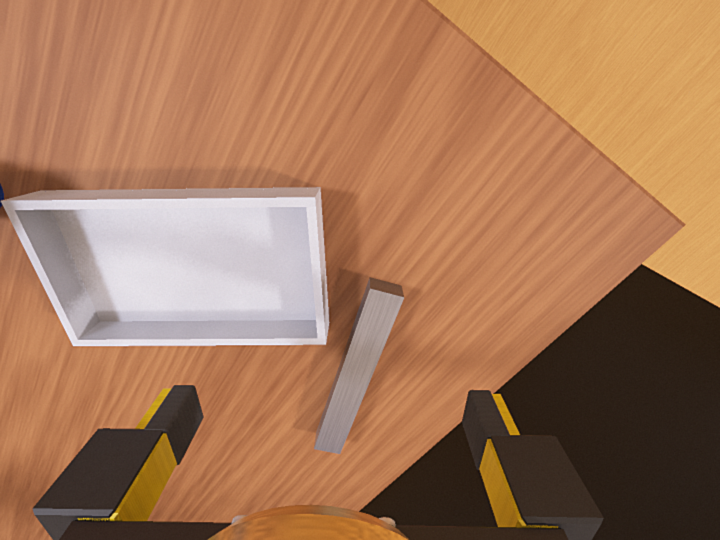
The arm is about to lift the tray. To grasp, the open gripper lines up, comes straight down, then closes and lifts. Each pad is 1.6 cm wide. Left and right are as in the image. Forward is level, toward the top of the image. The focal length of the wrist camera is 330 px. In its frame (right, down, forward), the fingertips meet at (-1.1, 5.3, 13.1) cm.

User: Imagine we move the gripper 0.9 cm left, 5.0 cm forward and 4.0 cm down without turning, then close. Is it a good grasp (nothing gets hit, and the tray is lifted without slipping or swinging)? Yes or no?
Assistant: No
